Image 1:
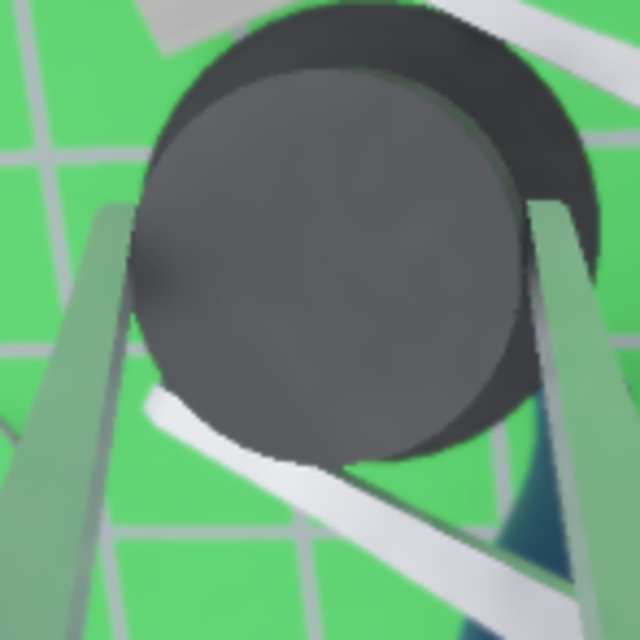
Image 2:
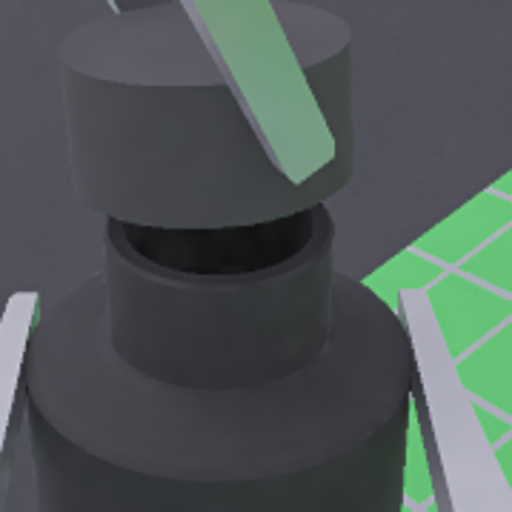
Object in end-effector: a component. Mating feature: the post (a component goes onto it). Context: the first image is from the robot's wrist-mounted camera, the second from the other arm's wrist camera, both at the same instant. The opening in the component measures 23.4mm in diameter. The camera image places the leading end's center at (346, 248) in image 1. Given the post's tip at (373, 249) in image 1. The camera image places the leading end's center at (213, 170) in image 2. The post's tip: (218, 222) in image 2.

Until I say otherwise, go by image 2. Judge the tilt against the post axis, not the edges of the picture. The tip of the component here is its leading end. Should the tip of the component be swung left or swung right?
It should be swung left.
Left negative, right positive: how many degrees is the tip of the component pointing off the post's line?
3°
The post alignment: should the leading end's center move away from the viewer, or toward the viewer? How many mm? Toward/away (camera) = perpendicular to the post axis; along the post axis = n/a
toward, 2.1 mm
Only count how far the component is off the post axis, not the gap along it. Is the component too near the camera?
No
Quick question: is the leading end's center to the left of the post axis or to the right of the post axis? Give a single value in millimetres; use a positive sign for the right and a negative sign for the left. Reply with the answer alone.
-0.4
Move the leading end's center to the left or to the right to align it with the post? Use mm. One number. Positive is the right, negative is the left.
0.4
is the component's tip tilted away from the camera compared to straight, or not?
no
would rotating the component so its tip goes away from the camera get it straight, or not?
yes
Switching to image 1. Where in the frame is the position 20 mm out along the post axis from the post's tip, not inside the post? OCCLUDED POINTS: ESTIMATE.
(379, 281)
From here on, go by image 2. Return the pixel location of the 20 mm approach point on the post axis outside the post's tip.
(217, 23)
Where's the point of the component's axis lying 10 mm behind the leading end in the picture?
(206, 68)
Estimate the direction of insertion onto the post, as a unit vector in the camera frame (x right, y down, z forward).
[-0.01, 0.89, 0.46]
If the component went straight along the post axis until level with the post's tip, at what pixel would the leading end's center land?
(214, 211)
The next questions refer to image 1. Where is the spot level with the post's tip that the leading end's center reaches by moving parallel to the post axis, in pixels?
(345, 242)
